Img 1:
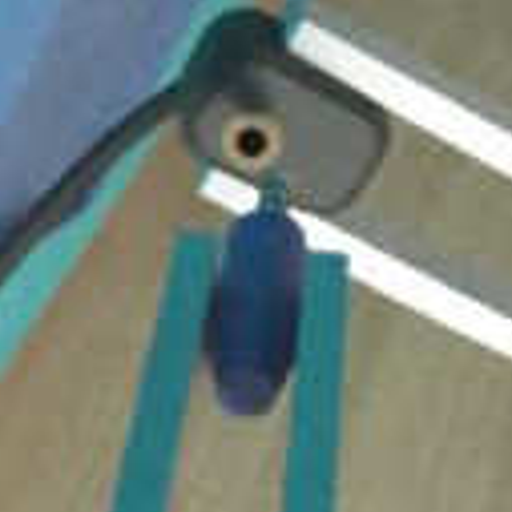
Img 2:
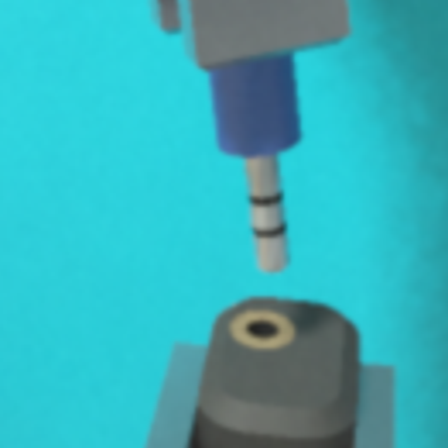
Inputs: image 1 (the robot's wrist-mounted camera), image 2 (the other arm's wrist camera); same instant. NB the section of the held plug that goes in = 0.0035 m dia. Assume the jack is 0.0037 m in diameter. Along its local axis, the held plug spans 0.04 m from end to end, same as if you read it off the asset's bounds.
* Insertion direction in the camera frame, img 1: [-0.14, -0.22, 0.97]
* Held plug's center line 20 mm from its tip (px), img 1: [262, 274]
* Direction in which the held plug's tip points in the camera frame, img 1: [0.00, -0.34, 0.94]
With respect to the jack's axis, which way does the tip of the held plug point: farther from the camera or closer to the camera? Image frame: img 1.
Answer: Closer
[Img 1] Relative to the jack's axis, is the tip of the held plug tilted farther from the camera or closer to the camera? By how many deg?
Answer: 6 degrees closer
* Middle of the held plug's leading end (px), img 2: [274, 267]
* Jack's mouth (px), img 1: [251, 142]
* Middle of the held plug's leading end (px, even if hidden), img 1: [277, 176]
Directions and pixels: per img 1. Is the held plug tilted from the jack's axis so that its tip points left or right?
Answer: Right
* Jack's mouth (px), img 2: [262, 329]
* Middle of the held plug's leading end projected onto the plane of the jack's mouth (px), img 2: [268, 343]
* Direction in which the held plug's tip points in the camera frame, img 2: [0.07, 0.95, 0.32]
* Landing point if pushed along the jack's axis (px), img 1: [272, 145]
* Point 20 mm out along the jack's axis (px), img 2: [275, 163]
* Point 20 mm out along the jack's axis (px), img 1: [260, 210]
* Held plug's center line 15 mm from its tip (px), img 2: [258, 130]
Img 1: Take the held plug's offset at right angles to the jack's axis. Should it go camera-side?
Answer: Yes.
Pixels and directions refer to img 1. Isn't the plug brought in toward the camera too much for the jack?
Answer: No
